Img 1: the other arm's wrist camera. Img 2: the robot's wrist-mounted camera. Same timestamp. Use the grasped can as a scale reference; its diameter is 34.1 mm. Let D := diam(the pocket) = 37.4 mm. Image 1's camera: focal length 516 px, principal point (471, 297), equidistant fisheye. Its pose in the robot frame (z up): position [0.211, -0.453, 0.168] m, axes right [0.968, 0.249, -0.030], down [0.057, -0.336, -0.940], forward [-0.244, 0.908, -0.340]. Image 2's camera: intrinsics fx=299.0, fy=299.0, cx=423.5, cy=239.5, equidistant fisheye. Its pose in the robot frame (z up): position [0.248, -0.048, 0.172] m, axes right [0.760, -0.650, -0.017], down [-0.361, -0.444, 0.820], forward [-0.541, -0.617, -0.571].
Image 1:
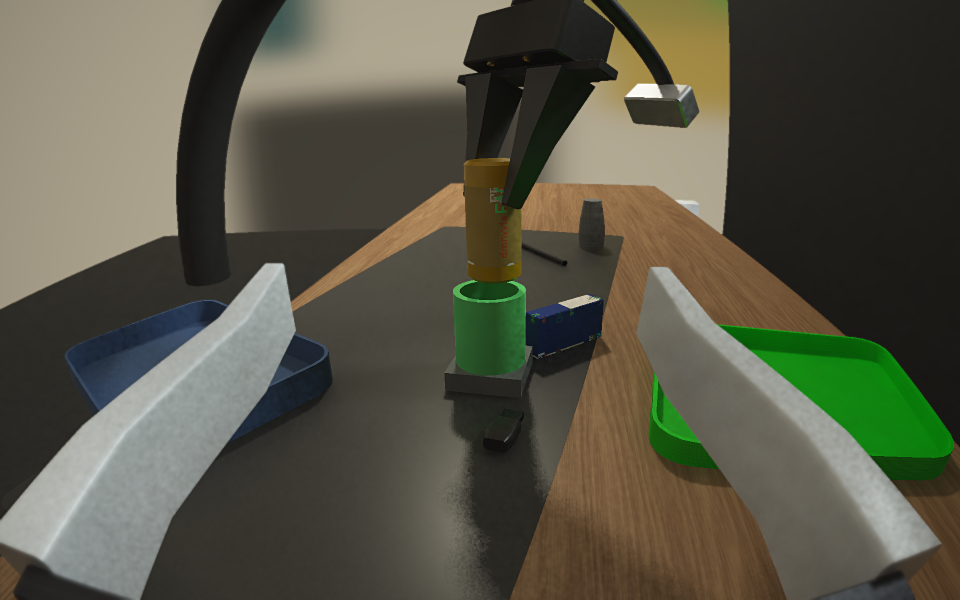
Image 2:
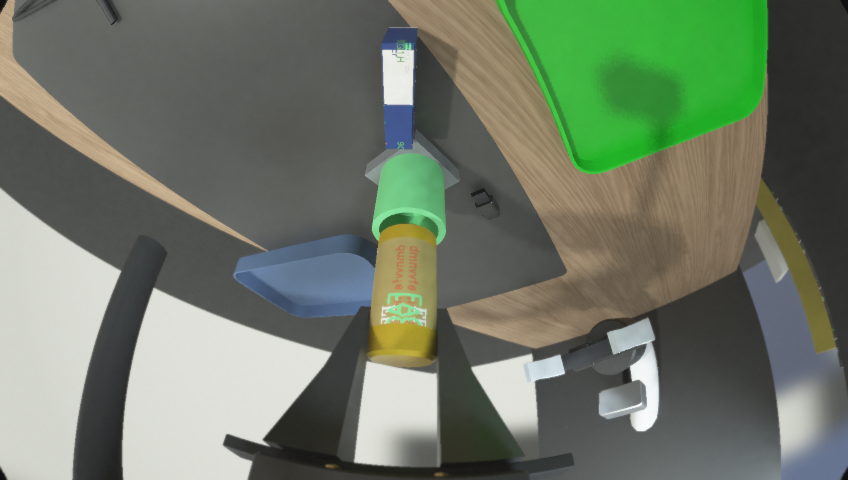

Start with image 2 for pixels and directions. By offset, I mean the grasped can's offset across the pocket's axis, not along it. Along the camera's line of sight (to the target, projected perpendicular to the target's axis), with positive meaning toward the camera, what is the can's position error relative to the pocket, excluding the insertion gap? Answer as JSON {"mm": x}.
{"mm": 4.3}

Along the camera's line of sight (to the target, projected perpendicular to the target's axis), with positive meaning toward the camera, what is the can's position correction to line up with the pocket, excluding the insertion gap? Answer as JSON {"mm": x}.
{"mm": -4.3}
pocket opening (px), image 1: (489, 289)
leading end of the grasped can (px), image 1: (494, 275)
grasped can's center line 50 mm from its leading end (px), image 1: (493, 197)
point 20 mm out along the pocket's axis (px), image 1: (488, 259)
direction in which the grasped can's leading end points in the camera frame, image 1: [0.03, 0.94, 0.34]
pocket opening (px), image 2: (408, 231)
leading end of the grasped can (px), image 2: (407, 238)
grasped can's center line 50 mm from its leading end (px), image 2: (403, 318)
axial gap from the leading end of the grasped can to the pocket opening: 8.4 mm
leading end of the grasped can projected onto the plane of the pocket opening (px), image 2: (408, 227)
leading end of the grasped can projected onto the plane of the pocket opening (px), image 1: (494, 288)
